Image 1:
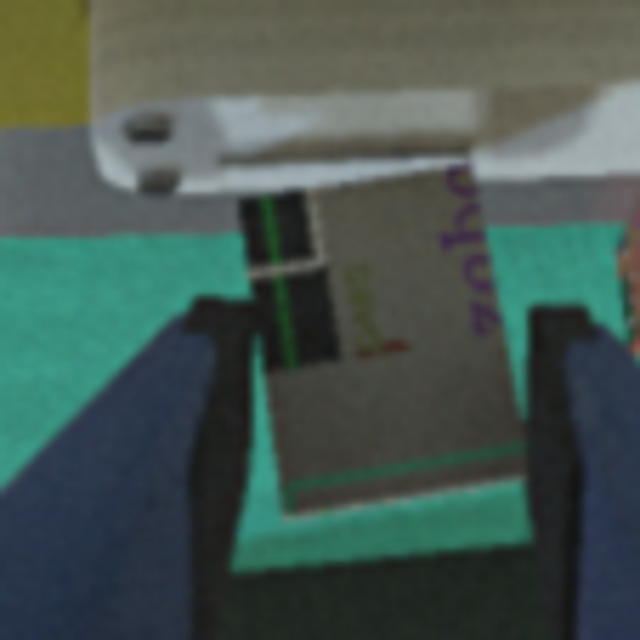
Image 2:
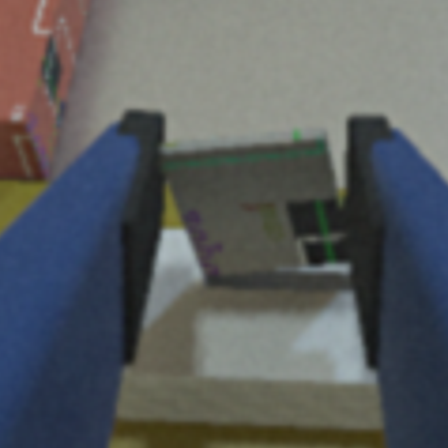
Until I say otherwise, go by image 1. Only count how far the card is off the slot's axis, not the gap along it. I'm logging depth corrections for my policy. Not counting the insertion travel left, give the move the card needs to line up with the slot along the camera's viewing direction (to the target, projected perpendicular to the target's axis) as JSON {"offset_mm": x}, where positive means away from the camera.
{"offset_mm": -1}

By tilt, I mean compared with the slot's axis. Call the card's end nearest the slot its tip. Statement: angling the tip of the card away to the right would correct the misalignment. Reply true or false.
true
